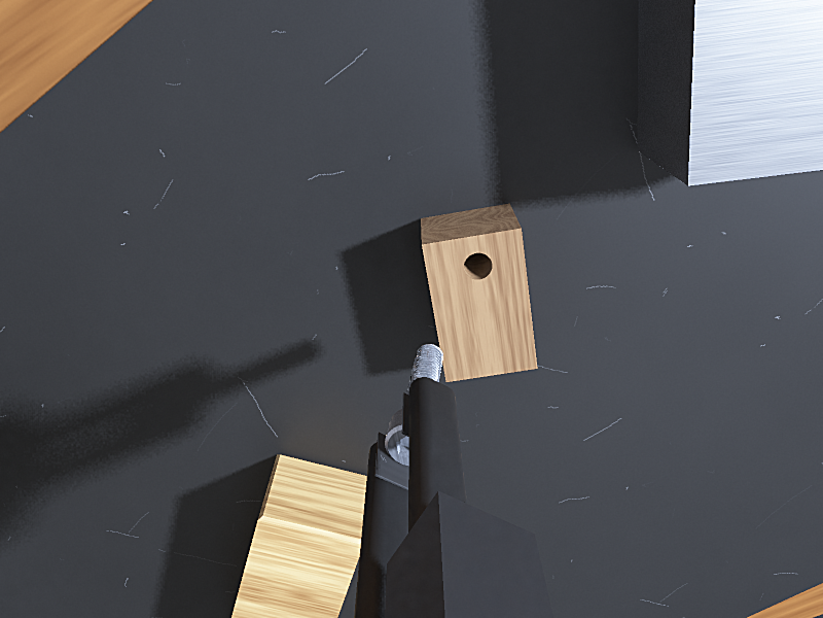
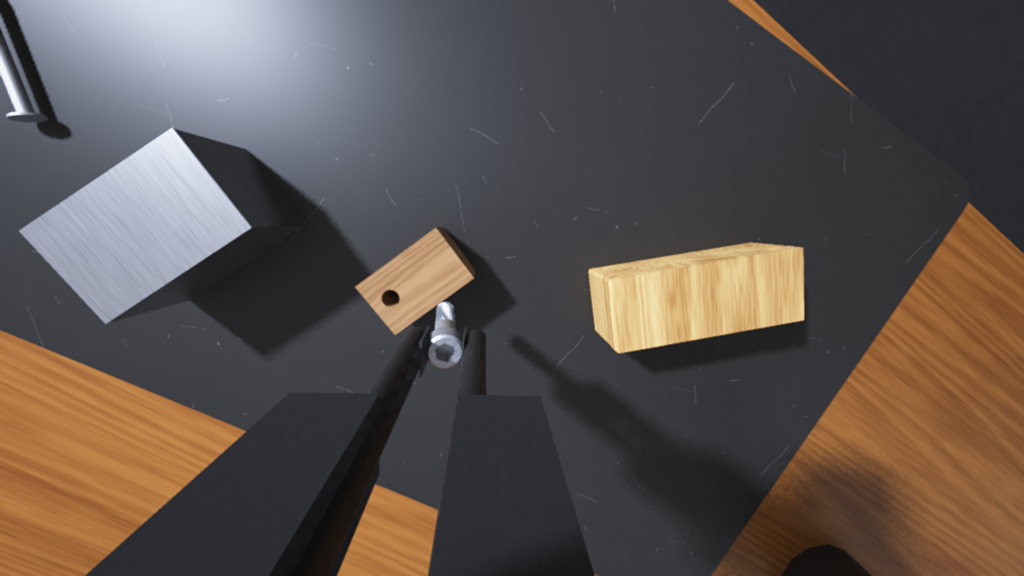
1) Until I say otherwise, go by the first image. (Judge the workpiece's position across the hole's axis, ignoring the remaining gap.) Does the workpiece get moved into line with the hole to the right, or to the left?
right
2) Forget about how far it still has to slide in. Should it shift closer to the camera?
Yes
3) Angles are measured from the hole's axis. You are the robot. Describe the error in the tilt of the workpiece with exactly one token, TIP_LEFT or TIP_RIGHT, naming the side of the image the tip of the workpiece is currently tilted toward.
TIP_RIGHT
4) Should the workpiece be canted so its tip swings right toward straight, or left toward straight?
Left
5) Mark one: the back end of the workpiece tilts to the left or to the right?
left
